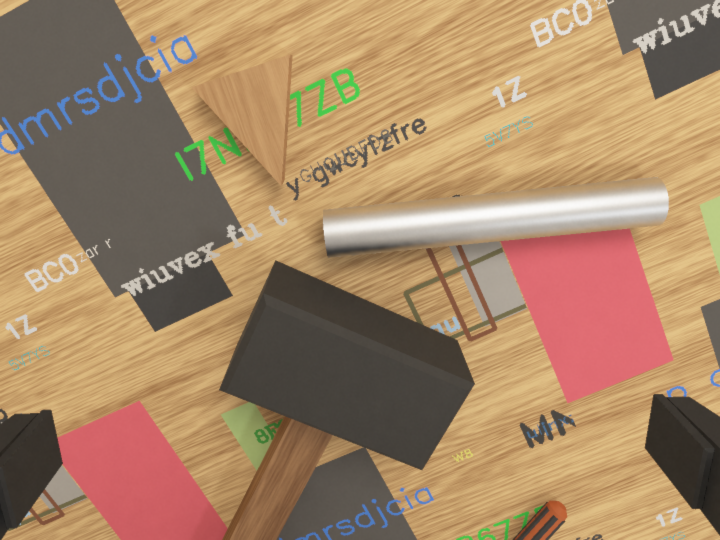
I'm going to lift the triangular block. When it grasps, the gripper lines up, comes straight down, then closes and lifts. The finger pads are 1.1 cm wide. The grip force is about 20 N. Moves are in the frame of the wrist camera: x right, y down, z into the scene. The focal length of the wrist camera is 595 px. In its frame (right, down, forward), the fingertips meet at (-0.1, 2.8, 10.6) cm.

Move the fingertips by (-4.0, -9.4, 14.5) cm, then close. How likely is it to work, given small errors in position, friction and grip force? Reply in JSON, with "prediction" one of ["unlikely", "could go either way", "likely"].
{"prediction": "likely"}

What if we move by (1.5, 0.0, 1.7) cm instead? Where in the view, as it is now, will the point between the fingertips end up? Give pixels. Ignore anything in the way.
(427, 406)

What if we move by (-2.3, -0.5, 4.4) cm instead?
(263, 360)
